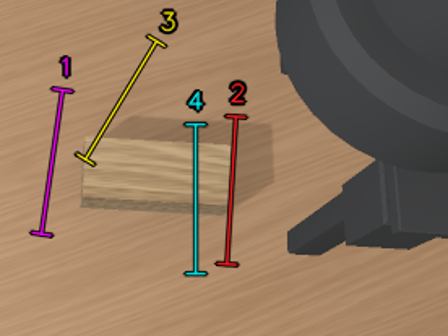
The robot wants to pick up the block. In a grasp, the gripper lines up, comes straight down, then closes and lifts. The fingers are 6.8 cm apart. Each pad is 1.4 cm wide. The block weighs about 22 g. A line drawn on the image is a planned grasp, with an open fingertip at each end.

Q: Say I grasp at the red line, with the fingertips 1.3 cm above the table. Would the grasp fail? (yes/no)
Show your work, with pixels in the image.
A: Open fingertips: [226, 264] and [236, 116]
Way in: clear.
The fingers overlap it by 0.7 cm from their tips.
Width at the pads: 2.7 cm
Once gripped, the pads press on it head-on.
Weight: about 22 g
Center of mass: [154, 176], 3.1 cm horizontally from the middle of where it's gripped
The pads can hold that.
Answer: no
